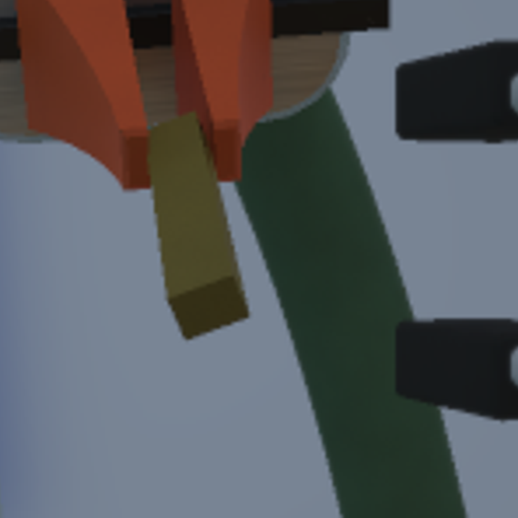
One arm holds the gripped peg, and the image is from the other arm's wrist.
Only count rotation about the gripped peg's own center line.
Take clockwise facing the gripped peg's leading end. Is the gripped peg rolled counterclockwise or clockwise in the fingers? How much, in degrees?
18.1° counterclockwise

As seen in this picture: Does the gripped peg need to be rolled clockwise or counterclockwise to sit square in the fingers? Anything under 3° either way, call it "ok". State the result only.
Clockwise

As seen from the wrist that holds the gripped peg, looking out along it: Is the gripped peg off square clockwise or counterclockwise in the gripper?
Clockwise

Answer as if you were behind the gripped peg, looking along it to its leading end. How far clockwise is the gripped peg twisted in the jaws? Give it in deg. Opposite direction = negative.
18.1
